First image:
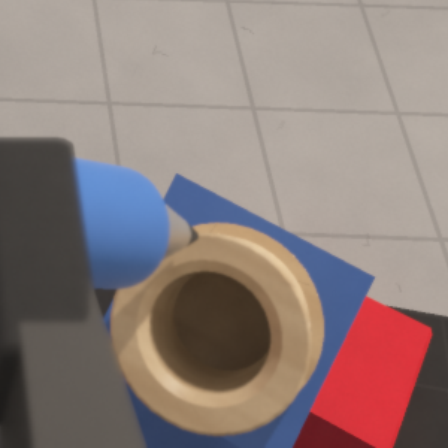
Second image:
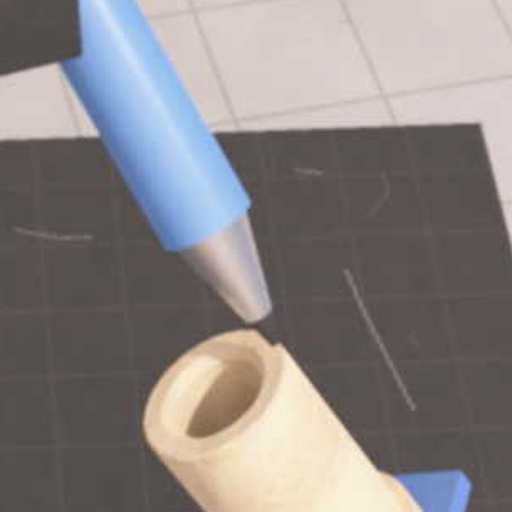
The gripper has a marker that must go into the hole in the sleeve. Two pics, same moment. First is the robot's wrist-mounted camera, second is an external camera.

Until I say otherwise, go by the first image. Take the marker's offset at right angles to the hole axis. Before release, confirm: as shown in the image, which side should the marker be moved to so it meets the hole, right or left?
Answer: Right

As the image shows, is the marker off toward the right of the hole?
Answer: No

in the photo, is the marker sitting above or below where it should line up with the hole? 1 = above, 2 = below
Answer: 1

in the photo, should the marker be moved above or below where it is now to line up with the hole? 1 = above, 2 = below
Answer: 2

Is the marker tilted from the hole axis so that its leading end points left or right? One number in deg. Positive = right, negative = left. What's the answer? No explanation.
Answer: 21.1

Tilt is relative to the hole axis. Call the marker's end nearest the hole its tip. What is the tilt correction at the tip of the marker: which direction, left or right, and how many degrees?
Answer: Left, 21.1°

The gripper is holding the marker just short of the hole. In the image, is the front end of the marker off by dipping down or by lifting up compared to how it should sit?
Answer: down

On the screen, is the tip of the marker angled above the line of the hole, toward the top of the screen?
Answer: No
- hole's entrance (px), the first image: (208, 332)
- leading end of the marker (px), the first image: (193, 235)
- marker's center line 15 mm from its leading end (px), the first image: (139, 229)
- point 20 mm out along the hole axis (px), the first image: (196, 342)
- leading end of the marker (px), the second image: (275, 344)
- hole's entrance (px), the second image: (213, 392)
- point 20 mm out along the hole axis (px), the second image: (146, 309)
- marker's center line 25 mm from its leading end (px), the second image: (196, 205)
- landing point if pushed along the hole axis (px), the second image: (281, 351)
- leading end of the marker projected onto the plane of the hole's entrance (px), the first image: (194, 235)

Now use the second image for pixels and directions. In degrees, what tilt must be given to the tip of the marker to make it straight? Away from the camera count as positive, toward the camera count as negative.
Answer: +20.0°

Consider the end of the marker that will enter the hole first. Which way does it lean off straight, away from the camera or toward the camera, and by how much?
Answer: Toward the camera, 20.0°
